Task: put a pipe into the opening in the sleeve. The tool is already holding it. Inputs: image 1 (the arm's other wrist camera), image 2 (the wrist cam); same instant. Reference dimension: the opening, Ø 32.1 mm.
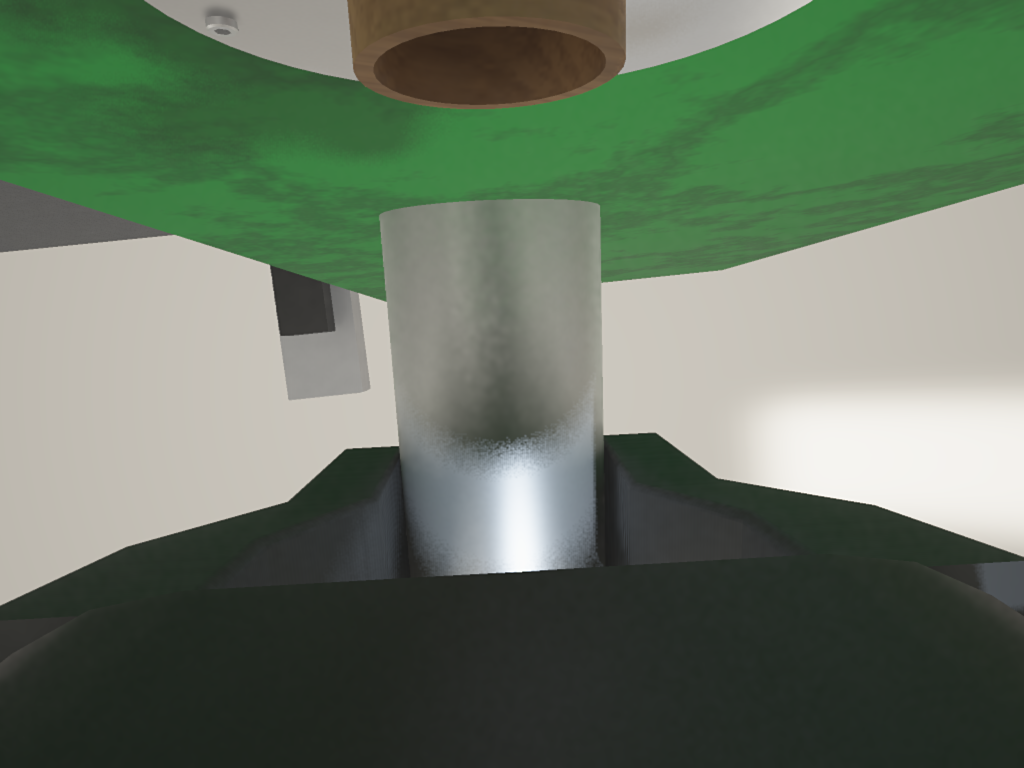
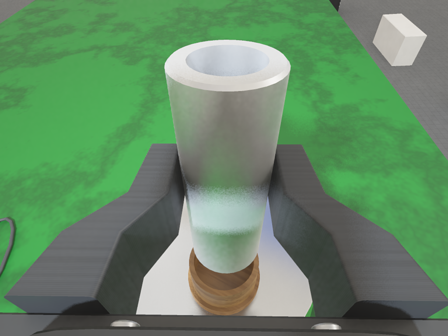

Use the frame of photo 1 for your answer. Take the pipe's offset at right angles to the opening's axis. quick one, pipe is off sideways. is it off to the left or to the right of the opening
to the left
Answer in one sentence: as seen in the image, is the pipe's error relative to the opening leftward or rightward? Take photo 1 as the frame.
Its error is leftward.
